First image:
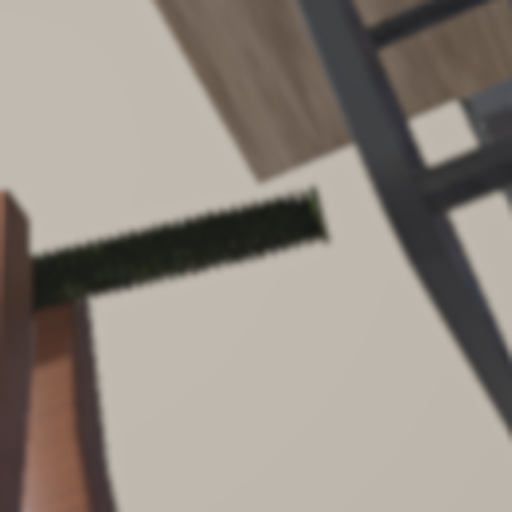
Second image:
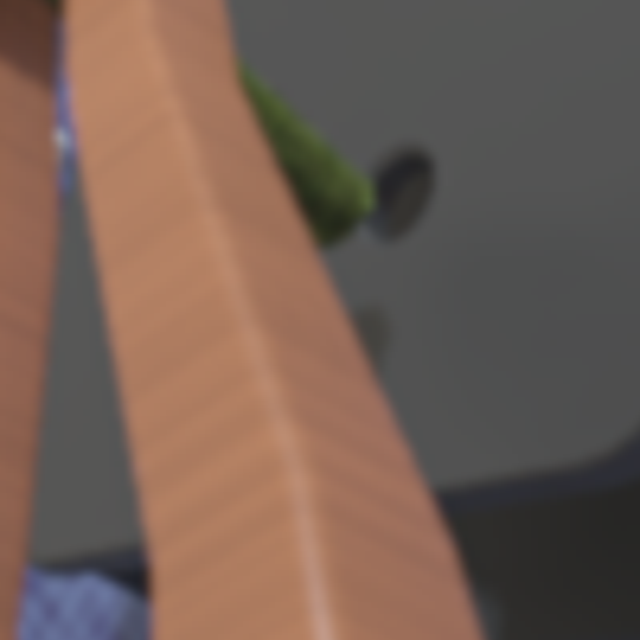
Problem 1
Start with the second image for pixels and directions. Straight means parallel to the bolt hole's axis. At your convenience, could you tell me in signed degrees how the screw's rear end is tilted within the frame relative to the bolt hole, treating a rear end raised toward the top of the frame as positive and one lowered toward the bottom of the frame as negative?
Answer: +9°
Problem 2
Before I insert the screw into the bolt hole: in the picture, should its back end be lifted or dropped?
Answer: Dropped
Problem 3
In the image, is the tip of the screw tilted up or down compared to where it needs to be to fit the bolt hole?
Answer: down
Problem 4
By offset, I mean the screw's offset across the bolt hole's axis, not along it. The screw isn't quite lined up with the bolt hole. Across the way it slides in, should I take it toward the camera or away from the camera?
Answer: away
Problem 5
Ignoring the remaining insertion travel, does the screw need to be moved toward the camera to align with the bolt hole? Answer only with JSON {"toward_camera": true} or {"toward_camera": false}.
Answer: {"toward_camera": false}
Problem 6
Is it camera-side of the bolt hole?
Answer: Yes.
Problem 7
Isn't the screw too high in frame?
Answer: No
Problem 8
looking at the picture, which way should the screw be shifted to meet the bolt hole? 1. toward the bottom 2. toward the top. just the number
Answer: 2
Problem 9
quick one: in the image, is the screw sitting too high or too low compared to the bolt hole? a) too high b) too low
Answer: b
